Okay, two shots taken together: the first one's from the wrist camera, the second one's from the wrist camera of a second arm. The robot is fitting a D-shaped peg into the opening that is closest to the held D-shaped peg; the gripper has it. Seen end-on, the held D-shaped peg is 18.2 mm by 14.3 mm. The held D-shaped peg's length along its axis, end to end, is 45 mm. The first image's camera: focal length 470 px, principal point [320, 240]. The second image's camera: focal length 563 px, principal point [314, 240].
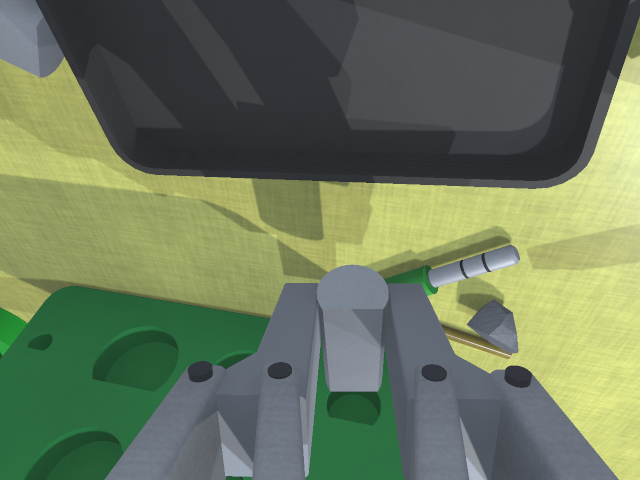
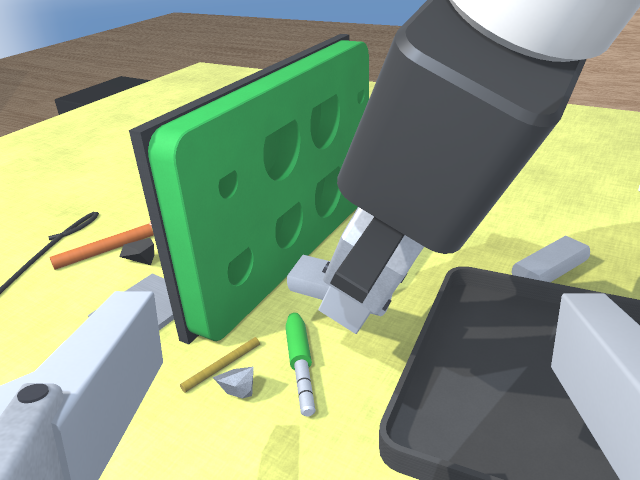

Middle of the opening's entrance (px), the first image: [353, 404]
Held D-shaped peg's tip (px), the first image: [353, 376]
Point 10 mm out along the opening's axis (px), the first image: [354, 392]
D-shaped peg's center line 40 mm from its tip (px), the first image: [352, 303]
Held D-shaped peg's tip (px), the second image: [297, 272]
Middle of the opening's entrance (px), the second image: [240, 265]
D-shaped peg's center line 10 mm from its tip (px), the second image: [315, 277]
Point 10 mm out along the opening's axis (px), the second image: [257, 270]
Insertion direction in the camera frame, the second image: [-0.86, -0.22, 0.45]
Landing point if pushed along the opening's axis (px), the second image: [238, 255]
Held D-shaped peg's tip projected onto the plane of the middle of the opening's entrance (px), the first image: [352, 420]

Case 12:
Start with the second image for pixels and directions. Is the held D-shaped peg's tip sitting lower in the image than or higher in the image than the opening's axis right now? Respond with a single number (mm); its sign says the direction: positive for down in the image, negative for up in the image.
-4.6

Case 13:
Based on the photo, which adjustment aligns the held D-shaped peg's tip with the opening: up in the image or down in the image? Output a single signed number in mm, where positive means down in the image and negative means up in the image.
4.6

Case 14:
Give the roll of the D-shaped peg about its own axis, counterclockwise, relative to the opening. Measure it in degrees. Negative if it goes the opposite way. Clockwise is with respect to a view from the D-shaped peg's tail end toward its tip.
10

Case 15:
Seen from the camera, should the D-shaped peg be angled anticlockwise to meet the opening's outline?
No

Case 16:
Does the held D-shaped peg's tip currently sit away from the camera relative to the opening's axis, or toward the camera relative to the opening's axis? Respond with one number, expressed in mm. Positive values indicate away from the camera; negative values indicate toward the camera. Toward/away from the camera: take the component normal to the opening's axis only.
-4.8

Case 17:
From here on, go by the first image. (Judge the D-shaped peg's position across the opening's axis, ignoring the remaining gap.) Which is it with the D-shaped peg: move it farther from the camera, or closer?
Move it farther from the camera, 6.6 mm.

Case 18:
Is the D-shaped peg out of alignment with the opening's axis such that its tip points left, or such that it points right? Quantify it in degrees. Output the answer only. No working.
Right, 1 deg
